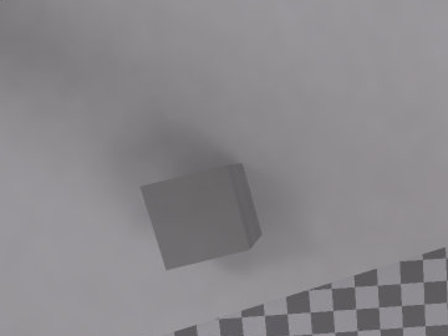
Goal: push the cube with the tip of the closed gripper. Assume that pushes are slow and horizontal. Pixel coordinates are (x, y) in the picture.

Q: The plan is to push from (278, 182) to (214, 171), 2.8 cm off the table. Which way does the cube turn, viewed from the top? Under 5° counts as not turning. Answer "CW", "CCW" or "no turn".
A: CCW
